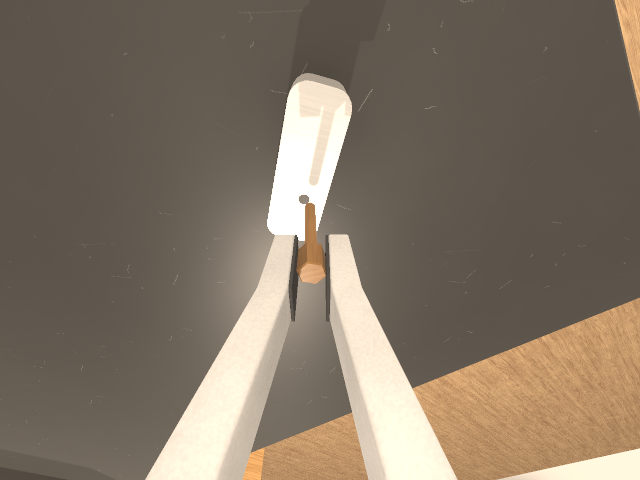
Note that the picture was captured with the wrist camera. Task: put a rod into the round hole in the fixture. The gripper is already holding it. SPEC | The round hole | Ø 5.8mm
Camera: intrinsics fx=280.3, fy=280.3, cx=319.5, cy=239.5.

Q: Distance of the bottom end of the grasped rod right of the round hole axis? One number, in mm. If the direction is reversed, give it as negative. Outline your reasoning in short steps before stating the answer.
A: Tip at (309, 206), round hole at (303, 199)
Gap along the axis ≈ 9.1 mm
Pushed straight in, it lands at (310, 198)
Its miss has a component of 6.2 px right
Scale that way ≈ 1.91 px/mm
Offset = 6.2 / 1.91 = 3.2 mm
Answer: +3.2

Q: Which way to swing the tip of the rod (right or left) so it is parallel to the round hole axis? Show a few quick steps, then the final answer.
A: Tip at (309, 206)
30 mm back along its center line: (311, 241)
If it were straight, that would be at (308, 243)
The difference has a component of 2.1 px right
At about 2.43 px/mm, that's 2.1 / 2.43 = 0.9 mm
Its back end leans asin(0.9 / 30) = 2° that way, so its tip points left
Answer: Right

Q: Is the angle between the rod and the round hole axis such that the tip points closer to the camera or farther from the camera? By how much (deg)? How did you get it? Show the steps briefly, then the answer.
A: Tip at (309, 206)
30 mm back along its center line: (311, 241)
If it were straight, that would be at (308, 243)
The difference has a component of 1.3 px closer to the camera
At about 1.94 px/mm, that's 1.3 / 1.94 = 0.7 mm
Its back end leans asin(0.7 / 30) = 1° that way, so its tip points farther from the camera
Answer: Farther, 1 degree
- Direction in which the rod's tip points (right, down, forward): [-0.04, -0.58, 0.82]
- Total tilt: 2 degrees
